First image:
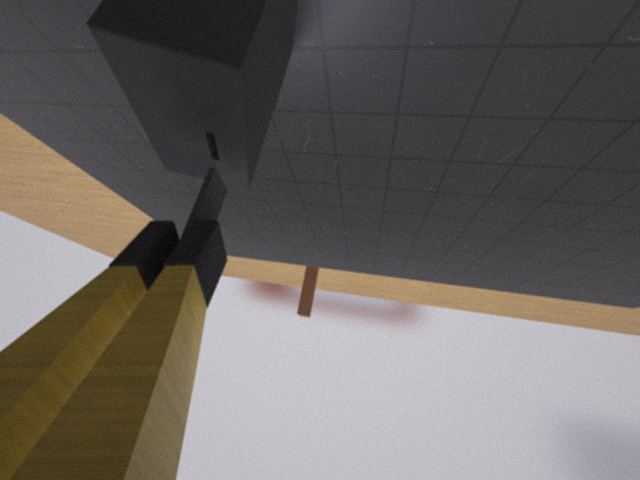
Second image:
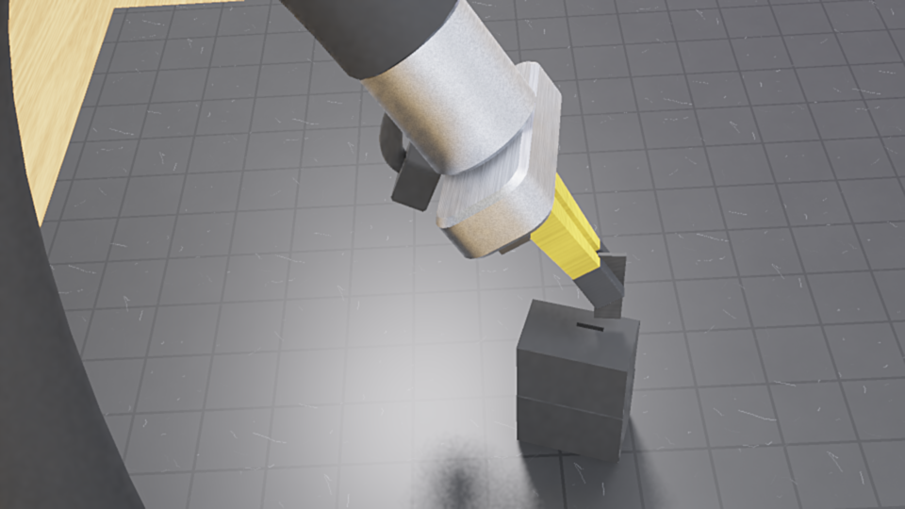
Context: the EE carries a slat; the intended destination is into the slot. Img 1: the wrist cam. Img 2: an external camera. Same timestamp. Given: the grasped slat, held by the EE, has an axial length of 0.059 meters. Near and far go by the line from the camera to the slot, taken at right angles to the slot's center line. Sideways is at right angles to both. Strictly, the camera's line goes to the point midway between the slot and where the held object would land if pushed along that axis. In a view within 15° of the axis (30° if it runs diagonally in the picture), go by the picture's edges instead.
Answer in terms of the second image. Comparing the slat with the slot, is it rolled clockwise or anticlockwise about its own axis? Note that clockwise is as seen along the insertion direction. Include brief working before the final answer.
Across its tip, its midline runs from [593, 316] to [620, 317]
Matched to the slot, that would run from [593, 314] to [620, 319]
So it's rolled about 12° anticlockwise
Answer: Anticlockwise

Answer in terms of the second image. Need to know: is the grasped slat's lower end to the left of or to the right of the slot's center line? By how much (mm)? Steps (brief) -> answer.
Tip at [607, 317], slot at [589, 326]
Gap along the axis ≈ 8.3 mm
Pushed straight in, it lands at [606, 325]
Its miss has a component of 16.4 px to the right
Scale that way ≈ 1.63 px/mm
Offset = 16.4 / 1.63 = 10.1 mm
Answer: 10.1 mm right

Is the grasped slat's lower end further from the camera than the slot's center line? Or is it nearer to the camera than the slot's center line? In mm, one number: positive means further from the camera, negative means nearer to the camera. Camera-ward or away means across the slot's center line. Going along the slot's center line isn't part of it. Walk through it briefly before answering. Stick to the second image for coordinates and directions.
The second image: tip at [607, 317], slot at [589, 326]
The first image: tip at [219, 179], slot at [212, 147]
Let g be the gap along the axis, d the offset away from the second image's camera, and s the offset to the right in the second image
s ≈ 10.1 mm
In the second image it looks 6.8 mm out along the axis: 0.62 g + 0.78 d - 0.01 s = 6.8
In the first image it looks 11.2 mm out along the axis: 0.85 g - 0.25 d + 0.47 s = 11.2
Solving: g = 8.3 mm, d = 2.3 mm
Answer: 2.3

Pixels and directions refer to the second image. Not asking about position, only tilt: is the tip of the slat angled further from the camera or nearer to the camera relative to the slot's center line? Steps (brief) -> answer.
If it were straight, the slat would be seen about 39° from end-on
It's seen about 38° from end-on
Its rear end leans 39 - 38 = 1° nearer to the camera, so its tip points further from the camera
Answer: Further
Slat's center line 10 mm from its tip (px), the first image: [211, 199]
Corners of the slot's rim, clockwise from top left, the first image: [205, 131], [213, 133], [219, 160], [212, 158]
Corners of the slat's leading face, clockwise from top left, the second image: [593, 315], [620, 316], [620, 319], [593, 318]
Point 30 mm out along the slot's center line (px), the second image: [591, 295]
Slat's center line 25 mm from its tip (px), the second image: [609, 291]
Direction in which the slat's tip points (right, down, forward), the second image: [0.06, 0.65, 0.75]
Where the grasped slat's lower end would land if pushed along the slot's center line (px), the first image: [224, 163]

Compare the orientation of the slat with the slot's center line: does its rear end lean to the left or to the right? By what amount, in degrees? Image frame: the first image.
1 degree left

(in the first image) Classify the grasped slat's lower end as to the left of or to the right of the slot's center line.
Right

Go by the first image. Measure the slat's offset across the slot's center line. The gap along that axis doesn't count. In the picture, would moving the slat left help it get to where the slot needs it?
Yes
